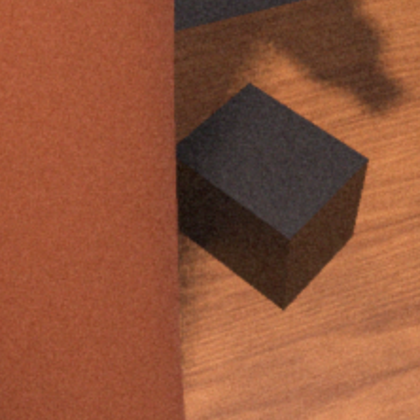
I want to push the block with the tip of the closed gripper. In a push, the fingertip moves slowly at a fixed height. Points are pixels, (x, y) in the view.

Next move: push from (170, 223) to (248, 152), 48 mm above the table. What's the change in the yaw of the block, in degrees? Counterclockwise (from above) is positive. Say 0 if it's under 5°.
-35
